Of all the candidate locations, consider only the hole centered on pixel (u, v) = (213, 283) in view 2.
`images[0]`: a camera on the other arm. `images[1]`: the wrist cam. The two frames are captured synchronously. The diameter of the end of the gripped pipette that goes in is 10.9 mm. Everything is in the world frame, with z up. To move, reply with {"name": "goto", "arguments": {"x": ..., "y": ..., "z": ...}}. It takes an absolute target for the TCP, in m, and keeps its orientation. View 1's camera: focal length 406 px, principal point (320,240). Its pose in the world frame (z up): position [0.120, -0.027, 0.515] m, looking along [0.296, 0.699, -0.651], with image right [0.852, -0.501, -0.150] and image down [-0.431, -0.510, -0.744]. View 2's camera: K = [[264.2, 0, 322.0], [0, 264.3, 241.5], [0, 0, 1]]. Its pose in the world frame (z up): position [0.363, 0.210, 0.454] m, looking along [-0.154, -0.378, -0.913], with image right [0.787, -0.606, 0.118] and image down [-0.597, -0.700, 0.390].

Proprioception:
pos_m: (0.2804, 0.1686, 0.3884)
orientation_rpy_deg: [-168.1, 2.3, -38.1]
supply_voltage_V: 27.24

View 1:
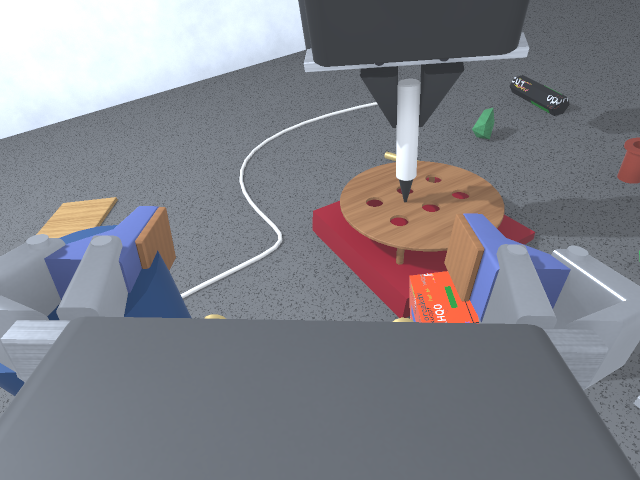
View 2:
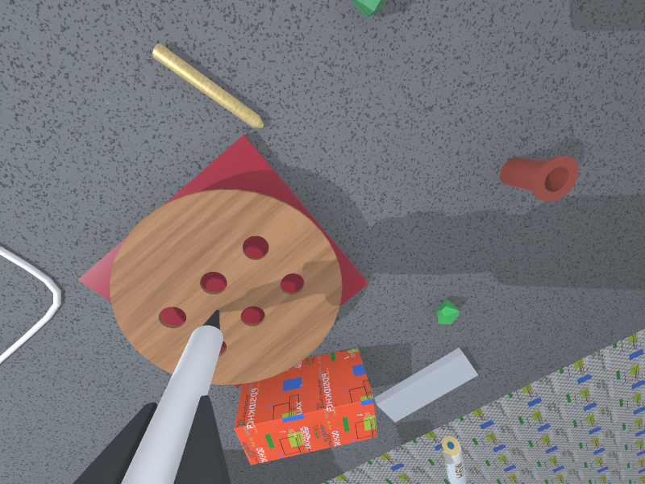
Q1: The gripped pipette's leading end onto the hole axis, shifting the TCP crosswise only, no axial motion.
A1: {"name": "goto", "arguments": {"x": 0.2910, "y": 0.1817, "z": 0.3873}}
